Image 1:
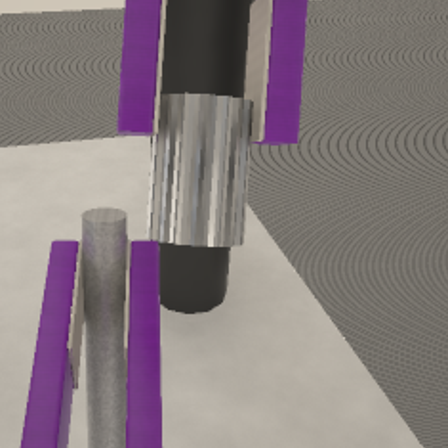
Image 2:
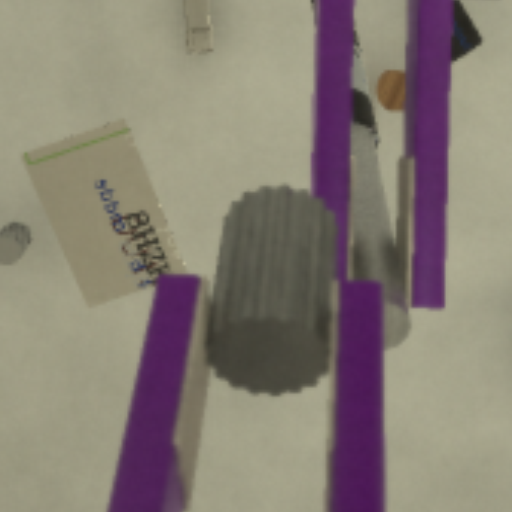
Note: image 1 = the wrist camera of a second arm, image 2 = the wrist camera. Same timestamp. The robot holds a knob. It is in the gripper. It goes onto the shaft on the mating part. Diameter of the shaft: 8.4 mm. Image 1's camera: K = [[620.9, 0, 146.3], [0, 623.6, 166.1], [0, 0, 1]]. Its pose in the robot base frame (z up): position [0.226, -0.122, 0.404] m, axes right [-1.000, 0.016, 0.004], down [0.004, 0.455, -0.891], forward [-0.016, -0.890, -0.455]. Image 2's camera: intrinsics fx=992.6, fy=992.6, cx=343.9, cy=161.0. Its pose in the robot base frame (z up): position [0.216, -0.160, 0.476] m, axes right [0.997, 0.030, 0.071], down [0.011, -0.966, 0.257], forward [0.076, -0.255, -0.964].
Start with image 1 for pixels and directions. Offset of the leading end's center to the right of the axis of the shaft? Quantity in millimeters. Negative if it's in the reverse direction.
15.3
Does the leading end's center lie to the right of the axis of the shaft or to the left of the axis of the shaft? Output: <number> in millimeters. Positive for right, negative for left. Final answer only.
15.3
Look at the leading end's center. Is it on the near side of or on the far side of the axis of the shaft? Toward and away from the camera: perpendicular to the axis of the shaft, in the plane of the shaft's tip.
near side
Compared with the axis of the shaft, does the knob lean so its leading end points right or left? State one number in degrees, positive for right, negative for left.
-4
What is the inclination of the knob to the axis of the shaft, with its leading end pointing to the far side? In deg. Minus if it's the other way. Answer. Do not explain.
-14
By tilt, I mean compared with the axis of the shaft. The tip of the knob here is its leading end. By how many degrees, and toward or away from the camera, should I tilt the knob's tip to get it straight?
14 degrees, away from the camera.
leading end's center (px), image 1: [194, 239]
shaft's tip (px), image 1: [104, 214]
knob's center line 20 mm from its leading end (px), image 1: [203, 111]
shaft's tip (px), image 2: [382, 327]
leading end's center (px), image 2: [281, 226]
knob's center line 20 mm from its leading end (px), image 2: [269, 345]
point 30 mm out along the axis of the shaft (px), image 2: [406, 481]
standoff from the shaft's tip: 2.0 mm
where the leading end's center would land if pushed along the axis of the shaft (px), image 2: [280, 218]
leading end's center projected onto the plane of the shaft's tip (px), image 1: [194, 252]
